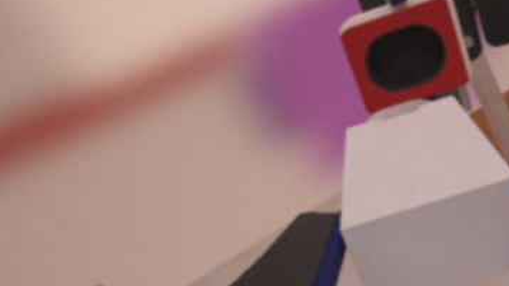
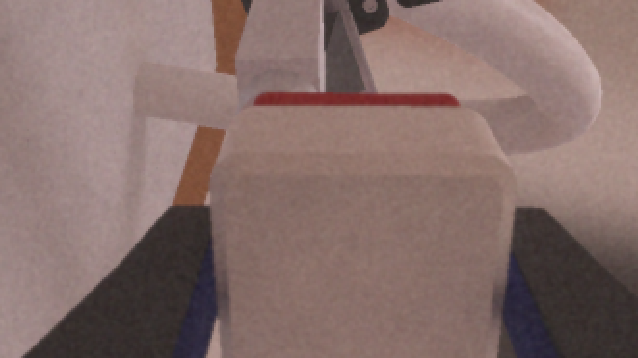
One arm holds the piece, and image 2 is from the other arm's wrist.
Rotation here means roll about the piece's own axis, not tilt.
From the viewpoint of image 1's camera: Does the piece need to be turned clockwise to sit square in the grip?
yes
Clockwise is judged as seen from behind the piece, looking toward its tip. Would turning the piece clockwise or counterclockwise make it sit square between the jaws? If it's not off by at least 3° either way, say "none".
clockwise
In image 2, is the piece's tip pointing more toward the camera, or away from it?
toward
